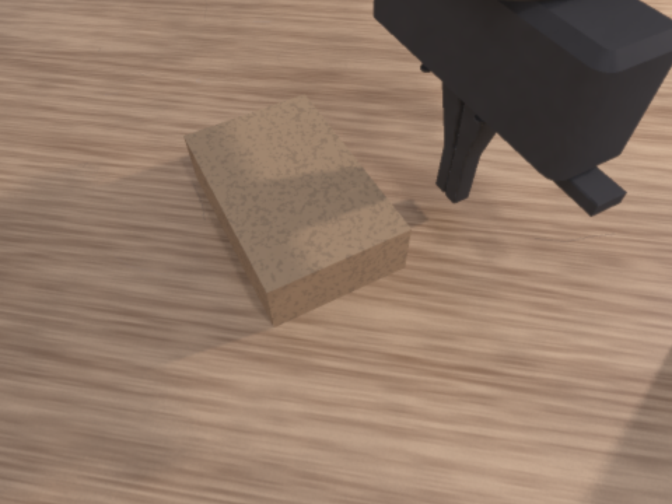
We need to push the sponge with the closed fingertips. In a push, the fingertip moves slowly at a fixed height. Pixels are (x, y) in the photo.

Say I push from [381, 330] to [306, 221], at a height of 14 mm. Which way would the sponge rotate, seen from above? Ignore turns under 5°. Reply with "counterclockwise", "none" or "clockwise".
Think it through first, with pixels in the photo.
In the photo, it goes mostly up.
The center of mass is at [290, 199].
The push's line passes through the center of mass.
Pushing up, through the center of mass, slides it with almost no turn.
Answer: none
